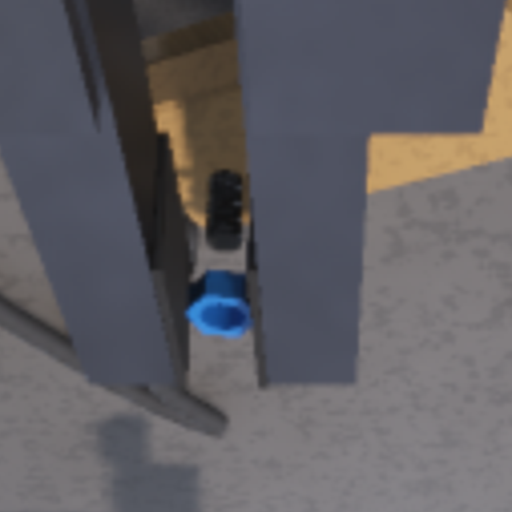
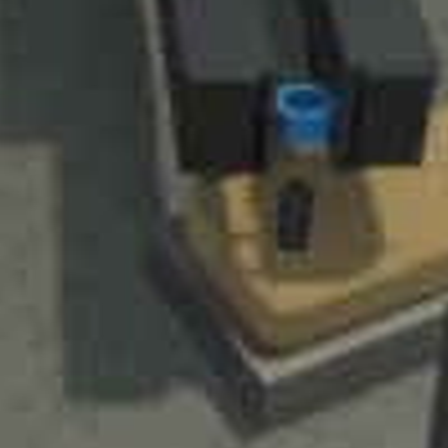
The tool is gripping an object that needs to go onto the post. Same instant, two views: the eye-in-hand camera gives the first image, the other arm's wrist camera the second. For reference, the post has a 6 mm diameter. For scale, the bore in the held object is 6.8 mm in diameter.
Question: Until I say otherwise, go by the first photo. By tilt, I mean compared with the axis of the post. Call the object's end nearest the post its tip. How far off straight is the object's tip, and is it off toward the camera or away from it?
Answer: 6°, away from the camera
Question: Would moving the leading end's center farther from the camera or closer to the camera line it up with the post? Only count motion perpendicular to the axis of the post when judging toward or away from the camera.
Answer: farther
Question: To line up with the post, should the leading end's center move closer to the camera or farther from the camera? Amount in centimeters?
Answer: 0.4 cm farther
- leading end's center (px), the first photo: x=225, y=289
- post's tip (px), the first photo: x=224, y=243
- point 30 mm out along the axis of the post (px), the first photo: x=218, y=418
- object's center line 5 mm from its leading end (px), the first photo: x=222, y=316
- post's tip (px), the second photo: x=297, y=190
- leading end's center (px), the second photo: x=303, y=127
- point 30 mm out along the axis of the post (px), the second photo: x=313, y=40
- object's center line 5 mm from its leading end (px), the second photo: x=304, y=101
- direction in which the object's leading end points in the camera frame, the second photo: [0.03, 0.85, 0.52]
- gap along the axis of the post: 1.0 cm
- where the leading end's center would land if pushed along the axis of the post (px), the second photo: x=298, y=176
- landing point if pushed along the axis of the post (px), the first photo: x=227, y=230
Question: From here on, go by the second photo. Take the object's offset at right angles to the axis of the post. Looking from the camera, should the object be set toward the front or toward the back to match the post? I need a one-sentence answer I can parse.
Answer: It should be set toward the front.
